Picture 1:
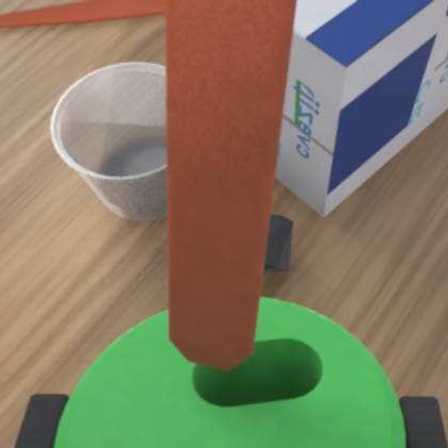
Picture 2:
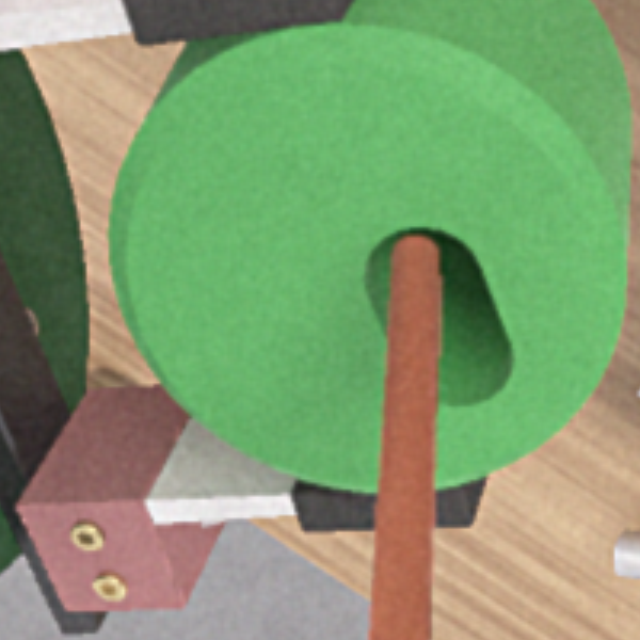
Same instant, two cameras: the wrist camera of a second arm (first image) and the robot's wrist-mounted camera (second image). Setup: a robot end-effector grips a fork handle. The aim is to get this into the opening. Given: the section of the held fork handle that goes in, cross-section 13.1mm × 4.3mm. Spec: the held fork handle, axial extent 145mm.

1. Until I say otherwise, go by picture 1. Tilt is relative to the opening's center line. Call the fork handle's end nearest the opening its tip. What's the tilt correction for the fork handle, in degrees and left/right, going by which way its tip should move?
7° right

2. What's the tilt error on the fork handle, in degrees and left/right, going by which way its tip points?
7° left

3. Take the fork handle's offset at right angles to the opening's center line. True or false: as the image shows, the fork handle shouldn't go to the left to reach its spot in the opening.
True

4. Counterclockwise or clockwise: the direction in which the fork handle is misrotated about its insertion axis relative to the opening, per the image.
clockwise

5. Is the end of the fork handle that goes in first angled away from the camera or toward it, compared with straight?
toward

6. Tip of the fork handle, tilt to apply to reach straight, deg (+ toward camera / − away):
-3°
